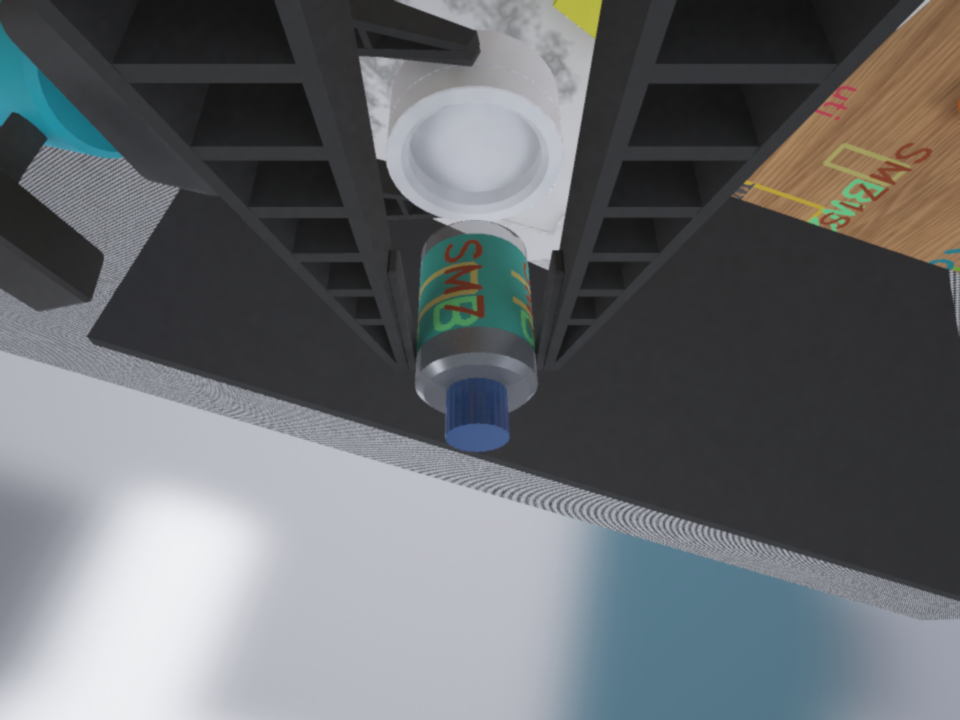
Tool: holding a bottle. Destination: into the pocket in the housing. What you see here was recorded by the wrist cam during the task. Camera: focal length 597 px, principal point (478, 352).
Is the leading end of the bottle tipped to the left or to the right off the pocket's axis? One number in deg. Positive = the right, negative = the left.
-1

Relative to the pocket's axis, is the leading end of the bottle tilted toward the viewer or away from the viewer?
away

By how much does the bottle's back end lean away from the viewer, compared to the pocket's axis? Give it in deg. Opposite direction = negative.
-5

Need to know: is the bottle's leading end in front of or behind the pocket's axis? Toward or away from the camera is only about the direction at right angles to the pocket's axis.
behind
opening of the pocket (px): (474, 163)
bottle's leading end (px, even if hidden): (474, 253)
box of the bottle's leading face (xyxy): [429, 220, 519, 283]
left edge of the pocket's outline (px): (408, 163)
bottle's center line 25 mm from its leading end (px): (475, 323)
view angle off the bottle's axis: 47°
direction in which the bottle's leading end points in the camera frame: [-0.02, -0.83, 0.56]
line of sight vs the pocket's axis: 44°
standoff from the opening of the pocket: 24 mm
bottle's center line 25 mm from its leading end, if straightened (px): (474, 328)
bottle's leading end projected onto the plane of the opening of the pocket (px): (474, 191)
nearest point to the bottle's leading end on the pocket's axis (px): (475, 228)
